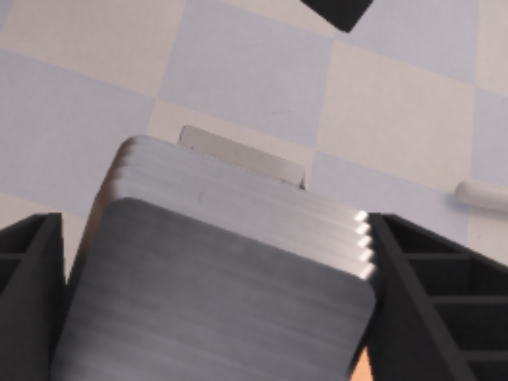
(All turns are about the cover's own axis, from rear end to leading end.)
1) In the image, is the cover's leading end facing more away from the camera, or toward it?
away
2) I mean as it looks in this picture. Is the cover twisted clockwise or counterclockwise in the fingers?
clockwise
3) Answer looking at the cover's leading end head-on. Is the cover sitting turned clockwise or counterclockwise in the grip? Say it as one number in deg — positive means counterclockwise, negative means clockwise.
19
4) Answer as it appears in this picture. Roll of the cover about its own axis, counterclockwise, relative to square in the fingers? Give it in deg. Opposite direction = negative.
-19
